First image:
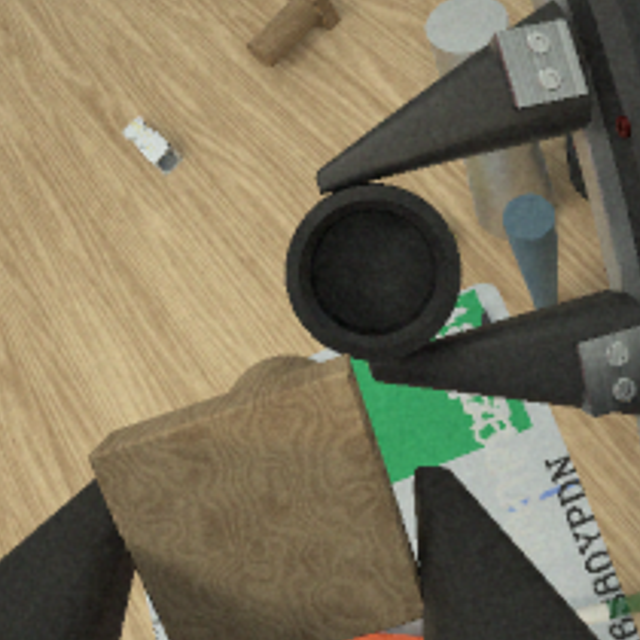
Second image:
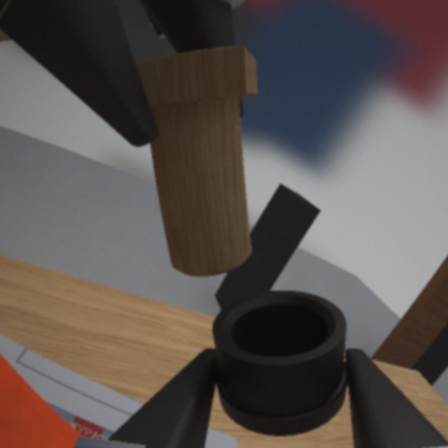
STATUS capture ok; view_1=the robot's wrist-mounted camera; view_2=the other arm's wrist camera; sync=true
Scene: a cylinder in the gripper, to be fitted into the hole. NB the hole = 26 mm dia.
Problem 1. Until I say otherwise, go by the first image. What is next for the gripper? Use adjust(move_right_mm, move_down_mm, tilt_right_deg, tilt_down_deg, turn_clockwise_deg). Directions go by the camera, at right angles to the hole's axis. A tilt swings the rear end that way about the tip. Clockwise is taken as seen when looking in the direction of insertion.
adjust(16.1, -27.7, -3, -1, 0)
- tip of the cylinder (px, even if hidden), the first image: [290, 417]
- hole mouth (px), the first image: [373, 273]
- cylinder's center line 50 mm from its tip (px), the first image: [268, 509]
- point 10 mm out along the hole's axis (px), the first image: [373, 276]
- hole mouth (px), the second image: [279, 321]
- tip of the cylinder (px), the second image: [211, 260]
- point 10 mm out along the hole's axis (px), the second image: [277, 288]
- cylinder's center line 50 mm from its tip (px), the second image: [191, 98]
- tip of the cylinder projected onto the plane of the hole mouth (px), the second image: [214, 283]
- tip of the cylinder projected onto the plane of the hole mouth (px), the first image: [294, 407]
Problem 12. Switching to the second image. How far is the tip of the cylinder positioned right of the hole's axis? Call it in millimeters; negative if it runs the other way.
-18
